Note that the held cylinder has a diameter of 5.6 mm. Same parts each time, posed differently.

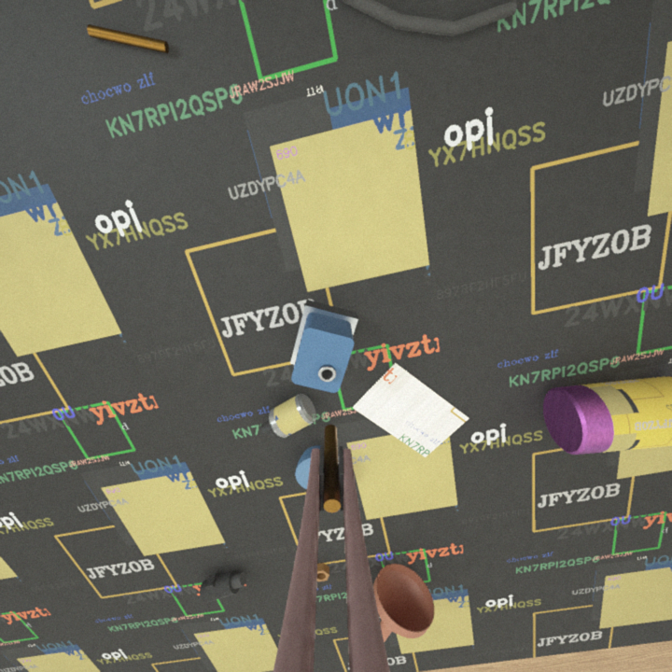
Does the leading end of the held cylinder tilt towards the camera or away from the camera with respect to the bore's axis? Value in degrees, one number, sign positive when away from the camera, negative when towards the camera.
2.3
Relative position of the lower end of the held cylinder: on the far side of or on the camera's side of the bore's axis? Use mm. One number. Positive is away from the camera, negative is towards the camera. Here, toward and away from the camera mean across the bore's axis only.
-6.9
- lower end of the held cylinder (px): (330, 429)
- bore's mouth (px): (327, 374)
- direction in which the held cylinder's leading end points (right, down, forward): [-0.02, -0.33, 0.94]

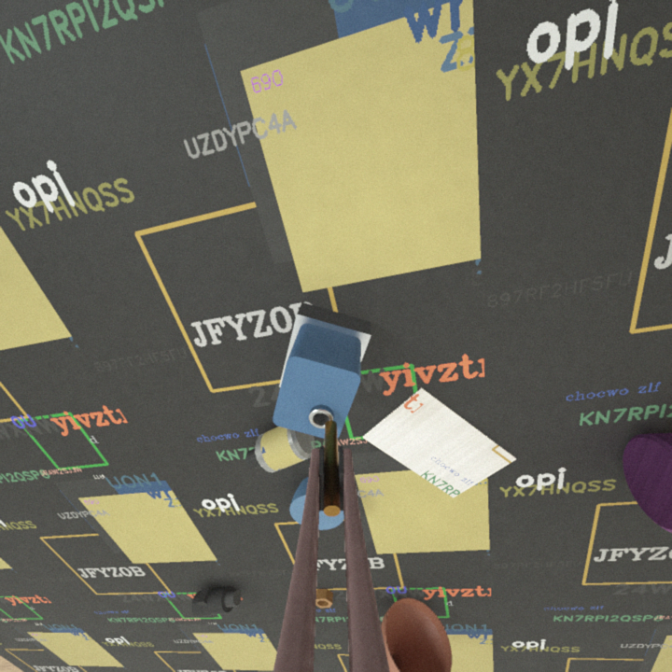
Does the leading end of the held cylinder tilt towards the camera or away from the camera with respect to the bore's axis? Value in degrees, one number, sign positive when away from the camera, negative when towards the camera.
2.5
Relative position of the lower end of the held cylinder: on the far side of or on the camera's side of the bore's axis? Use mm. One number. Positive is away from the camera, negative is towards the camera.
1.9
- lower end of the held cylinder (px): (330, 425)
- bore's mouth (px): (321, 419)
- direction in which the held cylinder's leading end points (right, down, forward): [-0.01, -0.43, 0.90]

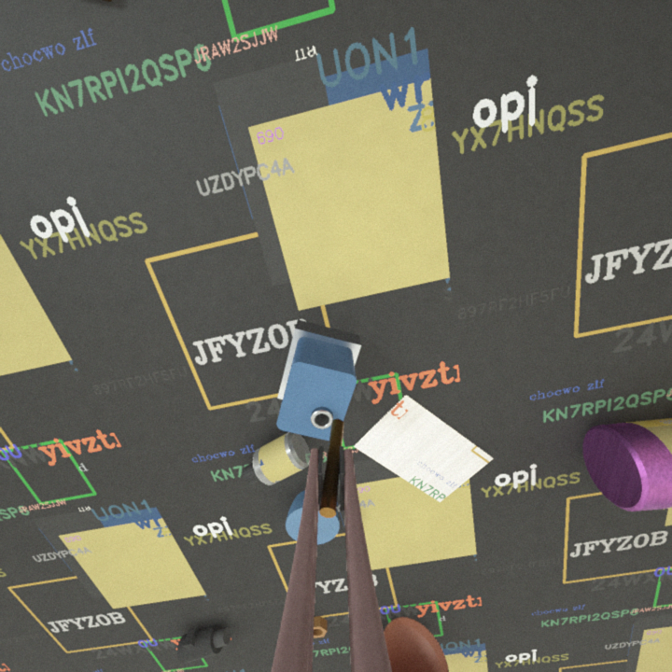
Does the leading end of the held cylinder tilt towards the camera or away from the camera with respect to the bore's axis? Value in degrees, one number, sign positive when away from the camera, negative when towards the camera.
-7.1
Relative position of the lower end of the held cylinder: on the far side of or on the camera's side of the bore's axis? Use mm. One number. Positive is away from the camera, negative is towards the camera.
-9.0
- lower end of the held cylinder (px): (337, 423)
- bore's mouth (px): (321, 420)
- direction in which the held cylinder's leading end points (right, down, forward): [0.10, -0.48, 0.87]
